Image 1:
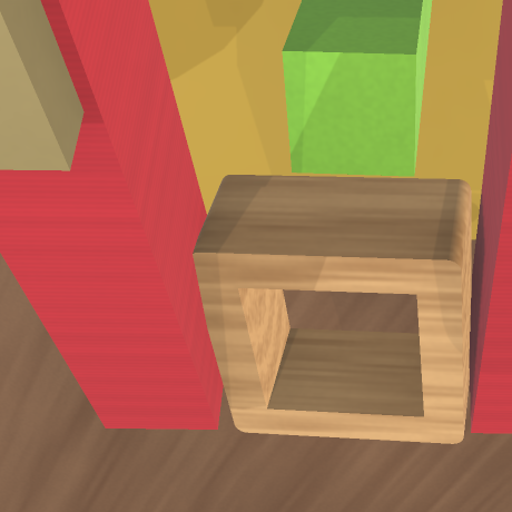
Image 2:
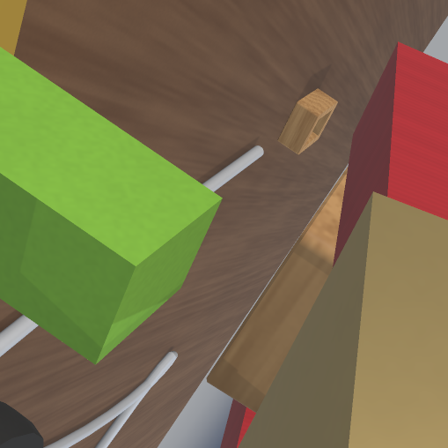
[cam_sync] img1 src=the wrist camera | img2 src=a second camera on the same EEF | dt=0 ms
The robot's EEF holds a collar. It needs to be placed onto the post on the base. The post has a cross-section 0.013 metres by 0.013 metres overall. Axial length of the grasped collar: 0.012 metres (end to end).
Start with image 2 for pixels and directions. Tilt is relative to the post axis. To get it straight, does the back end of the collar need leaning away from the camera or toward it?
Toward the camera

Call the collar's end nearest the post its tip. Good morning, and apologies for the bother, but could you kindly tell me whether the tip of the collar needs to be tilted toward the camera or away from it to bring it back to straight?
Away
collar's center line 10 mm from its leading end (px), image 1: [340, 339]
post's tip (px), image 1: [351, 116]

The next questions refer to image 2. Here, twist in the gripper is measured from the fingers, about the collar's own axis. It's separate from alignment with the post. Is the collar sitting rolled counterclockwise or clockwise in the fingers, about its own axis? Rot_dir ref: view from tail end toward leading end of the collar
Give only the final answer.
counterclockwise
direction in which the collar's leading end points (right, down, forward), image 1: [0.12, -0.73, 0.67]

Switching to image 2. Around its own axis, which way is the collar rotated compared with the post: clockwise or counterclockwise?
counterclockwise

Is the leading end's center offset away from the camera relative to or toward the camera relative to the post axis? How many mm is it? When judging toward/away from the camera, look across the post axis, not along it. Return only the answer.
away, 10 mm

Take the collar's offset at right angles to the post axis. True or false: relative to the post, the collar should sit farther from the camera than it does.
False
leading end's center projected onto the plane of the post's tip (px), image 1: [361, 238]
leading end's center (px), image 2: [297, 243]
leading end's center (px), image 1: [355, 273]
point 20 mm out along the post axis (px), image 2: [340, 402]
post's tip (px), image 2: [161, 278]
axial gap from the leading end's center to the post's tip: 7 mm
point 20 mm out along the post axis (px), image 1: [327, 219]
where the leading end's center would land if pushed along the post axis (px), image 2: [243, 206]
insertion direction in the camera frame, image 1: [0.06, -0.66, 0.75]

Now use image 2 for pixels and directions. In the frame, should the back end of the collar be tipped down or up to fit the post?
down

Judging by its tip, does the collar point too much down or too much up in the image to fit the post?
down
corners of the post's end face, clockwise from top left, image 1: [282, 50], [416, 54], [414, 176], [291, 172]

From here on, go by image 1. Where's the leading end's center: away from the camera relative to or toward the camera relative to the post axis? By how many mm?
away, 14 mm
